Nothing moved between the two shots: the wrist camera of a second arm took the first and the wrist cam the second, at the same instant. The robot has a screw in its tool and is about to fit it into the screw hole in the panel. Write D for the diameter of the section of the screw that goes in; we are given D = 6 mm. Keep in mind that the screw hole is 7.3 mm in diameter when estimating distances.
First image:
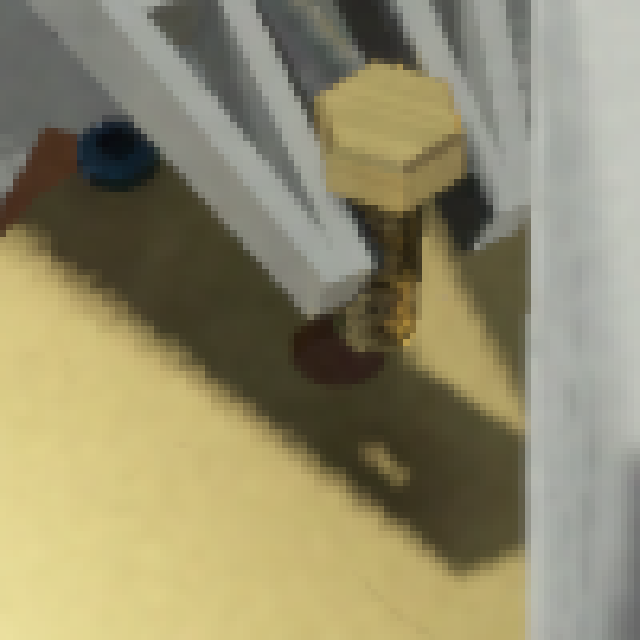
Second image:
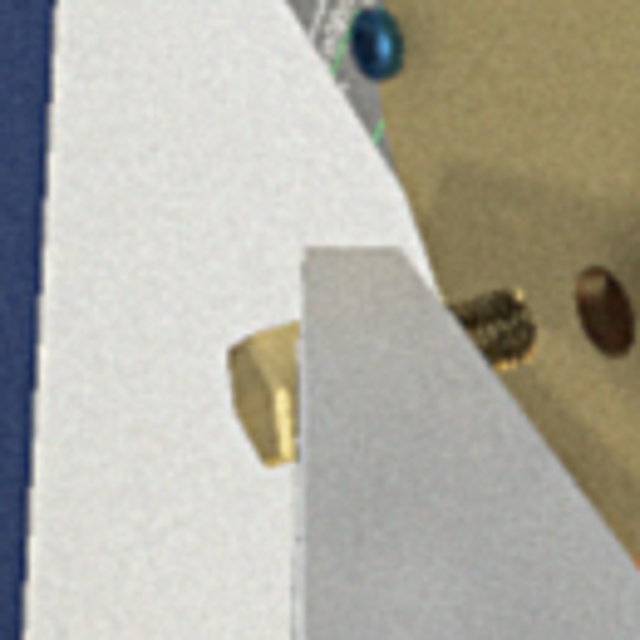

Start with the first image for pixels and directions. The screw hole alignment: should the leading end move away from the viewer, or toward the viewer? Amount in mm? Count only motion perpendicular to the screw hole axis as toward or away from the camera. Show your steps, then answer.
The first image: leading end at [375, 323], screw hole at [338, 349]
The second image: leading end at [517, 324], screw hole at [604, 312]
Let g be the gap along the axis, d the offset away from the first image's camera, and s the offset to the right in the first image
s ≈ 2.7 mm
In the first image it looks 1.8 mm out along the axis: 0.65 g + 0.76 d - 0.01 s = 1.8
In the second image it looks 6.4 mm out along the axis: 0.83 g - 0.22 d + 0.52 s = 6.4
Solving: g = 5.4 mm, d = -2.2 mm
=> 2.2 mm away
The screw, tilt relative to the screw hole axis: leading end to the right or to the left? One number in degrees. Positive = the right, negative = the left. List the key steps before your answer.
Leading end at [375, 323]
20 mm back along its center line: [388, 132]
If it were straight, that would be at [371, 129]
The difference has a component of 16.6 px to the right
At about 14.85 px/mm, that's 16.6 / 14.85 = 1.1 mm
Its tail end leans asin(1.1 / 20) = 3° that way, so its leading end points to the left
=> -3
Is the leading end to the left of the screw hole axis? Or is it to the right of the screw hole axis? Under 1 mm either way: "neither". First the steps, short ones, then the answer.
Leading end at [375, 323], screw hole at [338, 349]
Gap along the axis ≈ 5.4 mm
Pushed straight in, it lands at [376, 372]
Its miss has a component of 37.3 px to the right
Scale that way ≈ 13.71 px/mm
Offset = 37.3 / 13.71 = 2.7 mm
=> Right
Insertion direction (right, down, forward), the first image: [0.03, 0.68, 0.73]
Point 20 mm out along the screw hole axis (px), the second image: [376, 381]
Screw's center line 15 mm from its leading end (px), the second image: [341, 377]
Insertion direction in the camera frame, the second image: [0.89, -0.20, 0.40]
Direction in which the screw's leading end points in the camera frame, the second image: [0.91, -0.22, 0.35]
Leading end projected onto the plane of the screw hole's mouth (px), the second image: [575, 307]
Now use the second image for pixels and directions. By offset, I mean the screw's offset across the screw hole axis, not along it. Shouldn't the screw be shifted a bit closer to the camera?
Yes
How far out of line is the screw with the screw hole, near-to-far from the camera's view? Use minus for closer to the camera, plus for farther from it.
+3.4 mm
